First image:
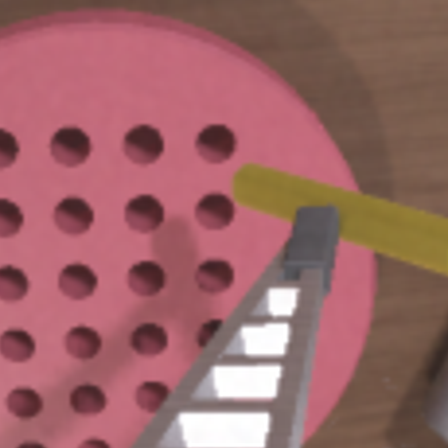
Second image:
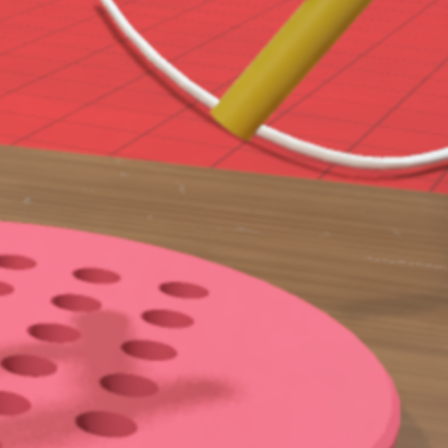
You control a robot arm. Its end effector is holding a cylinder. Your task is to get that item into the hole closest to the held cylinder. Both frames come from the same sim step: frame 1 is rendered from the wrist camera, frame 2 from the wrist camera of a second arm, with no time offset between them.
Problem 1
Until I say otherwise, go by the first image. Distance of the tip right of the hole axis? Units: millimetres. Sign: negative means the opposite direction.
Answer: 4.5
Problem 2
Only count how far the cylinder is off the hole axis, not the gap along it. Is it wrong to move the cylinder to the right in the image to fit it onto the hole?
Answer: Yes
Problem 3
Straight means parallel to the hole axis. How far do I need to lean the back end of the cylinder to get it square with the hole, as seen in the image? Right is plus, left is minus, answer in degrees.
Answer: -32°
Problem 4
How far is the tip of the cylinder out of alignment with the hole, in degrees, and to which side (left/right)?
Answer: 32 degrees, left
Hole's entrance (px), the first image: (215, 143)
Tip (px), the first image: (248, 184)
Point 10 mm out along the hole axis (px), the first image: (219, 157)
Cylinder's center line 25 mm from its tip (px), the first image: (328, 209)
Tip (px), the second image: (229, 125)
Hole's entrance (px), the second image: (183, 290)
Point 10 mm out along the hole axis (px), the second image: (190, 244)
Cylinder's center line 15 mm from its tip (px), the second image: (282, 65)
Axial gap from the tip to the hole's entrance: 34.9 mm
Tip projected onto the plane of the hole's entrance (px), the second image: (205, 289)
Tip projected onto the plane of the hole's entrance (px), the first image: (231, 134)
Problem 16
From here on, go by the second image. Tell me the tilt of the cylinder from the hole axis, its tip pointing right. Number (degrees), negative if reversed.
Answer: -32
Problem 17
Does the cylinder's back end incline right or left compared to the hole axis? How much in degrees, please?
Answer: 32° right
